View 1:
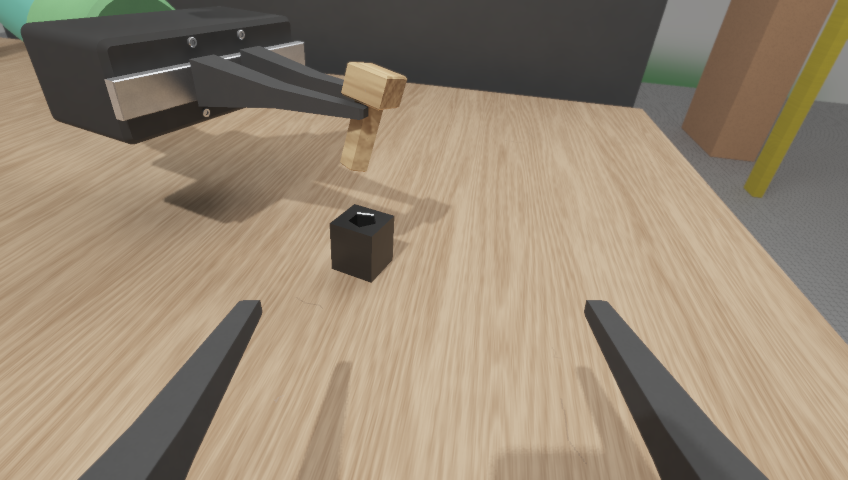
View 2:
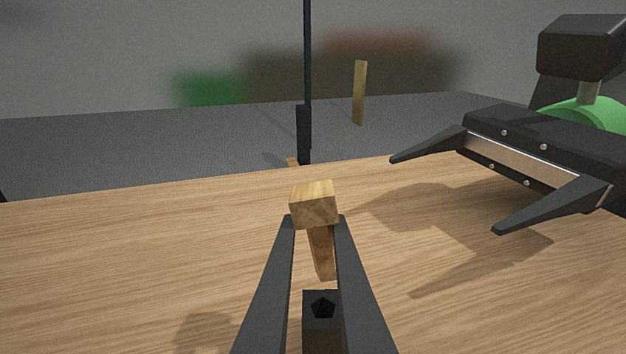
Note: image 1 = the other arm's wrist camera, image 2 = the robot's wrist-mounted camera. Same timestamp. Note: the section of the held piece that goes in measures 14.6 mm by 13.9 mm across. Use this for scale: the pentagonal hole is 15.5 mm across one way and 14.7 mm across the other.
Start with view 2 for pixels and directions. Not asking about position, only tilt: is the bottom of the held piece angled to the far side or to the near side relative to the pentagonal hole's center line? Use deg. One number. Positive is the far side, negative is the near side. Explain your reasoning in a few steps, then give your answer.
If it were straight, the held piece would be seen about 42° from end-on
It's seen about 52° from end-on
Its upper end leans 52 - 42 = 10° to the far side, so its bottom points to the near side
Answer: -10

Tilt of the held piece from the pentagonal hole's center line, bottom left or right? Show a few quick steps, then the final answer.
Bottom at (329, 274)
50 mm back along its center line: (311, 190)
If it were straight, that would be at (332, 196)
The difference has a component of 21.0 px left
At about 2.11 px/mm, that's 21.0 / 2.11 = 10.0 mm
Its upper end leans asin(10.0 / 50) = 12° that way, so its bottom points right
Answer: right

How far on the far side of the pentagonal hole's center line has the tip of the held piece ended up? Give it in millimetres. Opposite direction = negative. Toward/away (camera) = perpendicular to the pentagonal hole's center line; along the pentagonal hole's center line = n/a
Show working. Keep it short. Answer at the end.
View 2: bottom at (329, 274), pentagonal hole at (323, 307)
View 1: bottom at (354, 166), pentagonal hole at (362, 219)
Let g be the gap along the axis, d the offset away from view 2's camera, and s the offset to the right in view 2
s ≈ 2.9 mm
In view 2 it looks 16.4 mm out along the axis: 0.59 g + 0.81 d - 0.01 s = 16.4
In view 1 it looks 27.5 mm out along the axis: 0.86 g - 0.3 d - 0.42 s = 27.5
Solving: g = 32.3 mm, d = -3.2 mm
Answer: -3.2

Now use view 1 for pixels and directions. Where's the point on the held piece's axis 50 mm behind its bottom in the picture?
(378, 70)

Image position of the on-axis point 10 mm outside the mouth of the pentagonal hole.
(362, 203)

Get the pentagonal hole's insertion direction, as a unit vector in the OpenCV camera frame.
[-0.07, 0.84, 0.54]

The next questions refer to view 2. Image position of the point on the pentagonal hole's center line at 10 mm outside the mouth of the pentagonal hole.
(323, 296)

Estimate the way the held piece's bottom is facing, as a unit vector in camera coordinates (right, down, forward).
[0.19, 0.94, 0.30]

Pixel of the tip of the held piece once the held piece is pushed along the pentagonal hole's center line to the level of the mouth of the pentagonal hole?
(327, 312)

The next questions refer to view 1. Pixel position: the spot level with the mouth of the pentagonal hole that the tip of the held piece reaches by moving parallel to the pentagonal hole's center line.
(354, 219)
